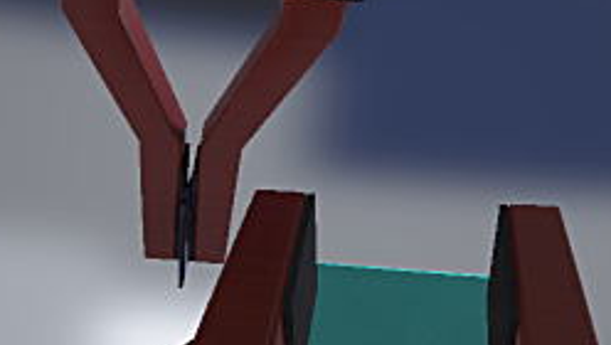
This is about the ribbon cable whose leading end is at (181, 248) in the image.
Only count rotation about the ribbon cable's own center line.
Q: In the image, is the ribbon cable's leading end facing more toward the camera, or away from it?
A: toward
